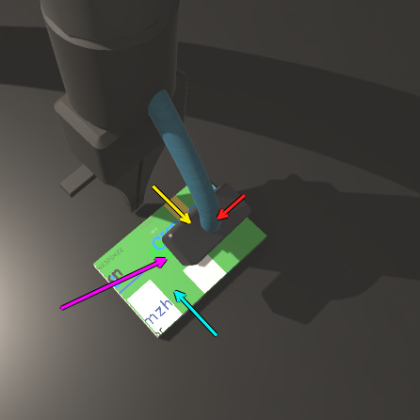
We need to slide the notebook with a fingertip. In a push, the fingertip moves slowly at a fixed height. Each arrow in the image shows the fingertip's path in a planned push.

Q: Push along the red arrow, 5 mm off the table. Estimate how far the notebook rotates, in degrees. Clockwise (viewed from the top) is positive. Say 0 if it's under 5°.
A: 0
